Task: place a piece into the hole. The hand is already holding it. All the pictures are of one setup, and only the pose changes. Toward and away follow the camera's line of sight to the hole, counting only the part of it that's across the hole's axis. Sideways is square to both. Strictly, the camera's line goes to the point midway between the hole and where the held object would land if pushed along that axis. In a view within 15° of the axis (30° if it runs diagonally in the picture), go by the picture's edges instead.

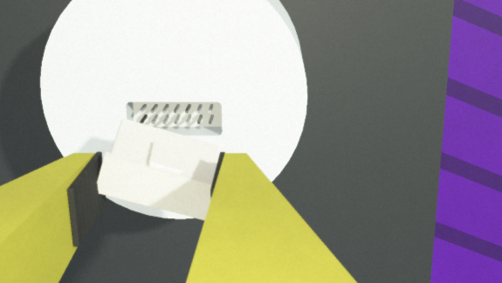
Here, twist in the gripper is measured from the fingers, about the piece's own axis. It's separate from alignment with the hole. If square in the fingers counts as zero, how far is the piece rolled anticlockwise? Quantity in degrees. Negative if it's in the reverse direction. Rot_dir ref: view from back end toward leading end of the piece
-20

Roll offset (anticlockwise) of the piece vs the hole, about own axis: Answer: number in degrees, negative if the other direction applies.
-19

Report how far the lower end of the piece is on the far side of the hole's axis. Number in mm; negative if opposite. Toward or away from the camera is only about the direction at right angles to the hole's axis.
2.7
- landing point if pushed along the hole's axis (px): (175, 130)
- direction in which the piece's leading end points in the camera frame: [-0.07, -0.44, 0.89]

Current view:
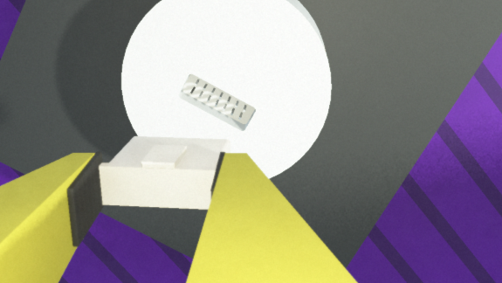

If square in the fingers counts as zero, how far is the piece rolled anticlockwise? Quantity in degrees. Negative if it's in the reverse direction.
0

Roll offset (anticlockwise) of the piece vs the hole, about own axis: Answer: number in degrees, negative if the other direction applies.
29

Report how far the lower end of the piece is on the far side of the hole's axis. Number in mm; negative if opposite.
-0.8
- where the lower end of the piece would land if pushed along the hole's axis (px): (211, 97)
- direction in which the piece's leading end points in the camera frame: [0.10, -0.34, 0.94]

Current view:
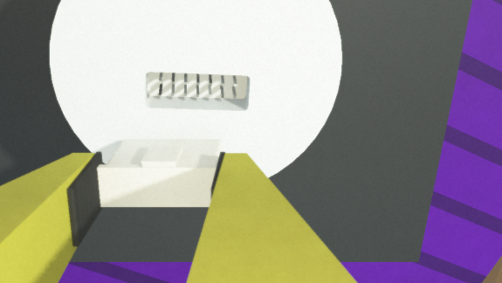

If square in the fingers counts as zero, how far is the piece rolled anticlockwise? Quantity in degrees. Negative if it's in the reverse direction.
0

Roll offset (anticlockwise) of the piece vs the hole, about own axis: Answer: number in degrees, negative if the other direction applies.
4

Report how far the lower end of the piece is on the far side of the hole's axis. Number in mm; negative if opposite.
15.1
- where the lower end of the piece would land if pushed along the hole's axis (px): (174, 148)
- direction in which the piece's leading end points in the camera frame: [0.00, -0.32, 0.95]

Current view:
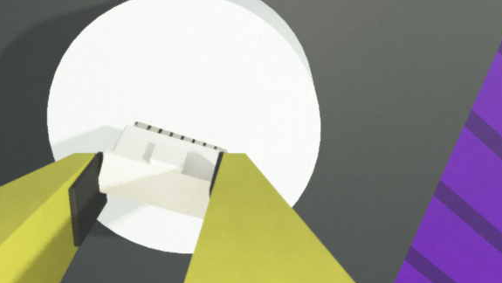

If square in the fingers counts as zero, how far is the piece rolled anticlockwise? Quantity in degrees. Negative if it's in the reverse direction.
-18

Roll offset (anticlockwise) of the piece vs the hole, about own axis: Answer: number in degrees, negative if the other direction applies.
0

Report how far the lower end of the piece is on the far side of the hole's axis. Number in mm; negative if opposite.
-1.4
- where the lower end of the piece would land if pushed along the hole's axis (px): (174, 144)
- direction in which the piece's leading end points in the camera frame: [-0.05, -0.34, 0.94]

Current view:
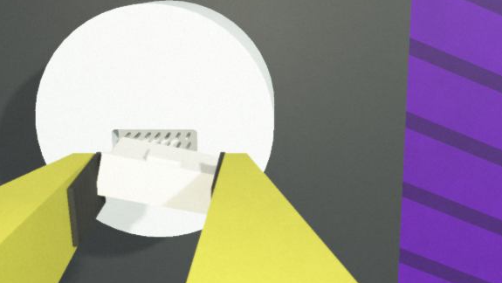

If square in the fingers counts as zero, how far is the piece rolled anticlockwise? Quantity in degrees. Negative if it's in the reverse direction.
-13

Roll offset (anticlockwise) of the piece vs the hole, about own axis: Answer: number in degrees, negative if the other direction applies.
-13

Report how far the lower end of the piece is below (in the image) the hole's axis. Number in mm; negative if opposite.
-2.9
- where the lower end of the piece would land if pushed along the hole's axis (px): (184, 134)
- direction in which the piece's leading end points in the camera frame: [-0.08, -0.20, 0.98]

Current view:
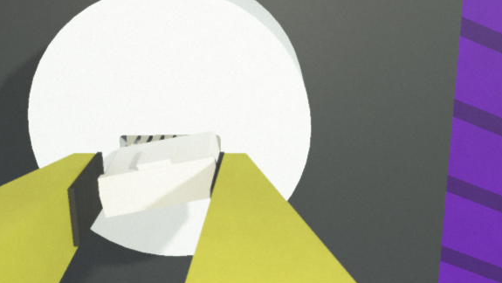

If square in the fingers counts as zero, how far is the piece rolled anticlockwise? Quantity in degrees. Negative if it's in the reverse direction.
10

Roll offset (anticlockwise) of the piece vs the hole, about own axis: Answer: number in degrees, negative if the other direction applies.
10

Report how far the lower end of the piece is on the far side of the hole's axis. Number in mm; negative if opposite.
0.0
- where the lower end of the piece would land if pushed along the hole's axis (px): (171, 152)
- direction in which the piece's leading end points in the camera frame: [-0.05, -0.32, 0.95]

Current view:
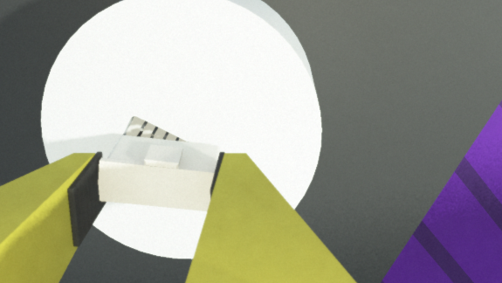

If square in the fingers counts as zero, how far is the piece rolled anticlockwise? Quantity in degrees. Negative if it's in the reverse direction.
-8

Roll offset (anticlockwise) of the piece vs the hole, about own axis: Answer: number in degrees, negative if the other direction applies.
21

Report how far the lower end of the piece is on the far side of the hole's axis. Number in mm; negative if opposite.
0.0
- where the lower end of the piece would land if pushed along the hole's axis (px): (170, 153)
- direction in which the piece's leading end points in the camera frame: [-0.06, -0.30, 0.95]

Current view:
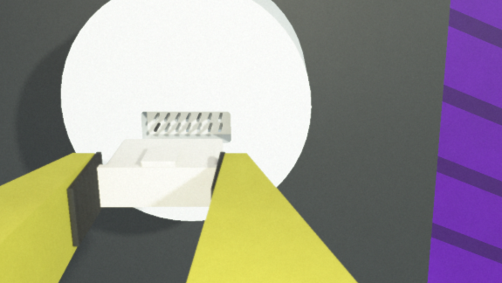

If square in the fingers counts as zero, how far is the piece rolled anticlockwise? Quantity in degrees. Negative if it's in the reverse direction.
0

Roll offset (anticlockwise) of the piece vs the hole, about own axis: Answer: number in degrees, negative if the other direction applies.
0

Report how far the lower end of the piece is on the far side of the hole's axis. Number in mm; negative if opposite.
0.0
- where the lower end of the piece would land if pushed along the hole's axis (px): (186, 127)
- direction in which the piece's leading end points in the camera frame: [0.00, -0.32, 0.95]
